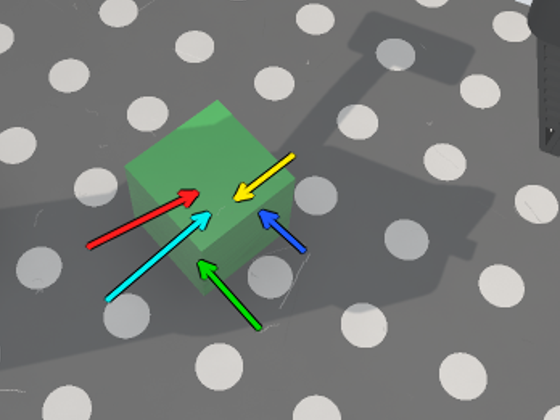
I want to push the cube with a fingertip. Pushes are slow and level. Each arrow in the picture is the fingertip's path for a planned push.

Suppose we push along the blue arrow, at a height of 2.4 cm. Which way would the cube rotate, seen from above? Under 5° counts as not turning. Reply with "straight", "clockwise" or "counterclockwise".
counterclockwise
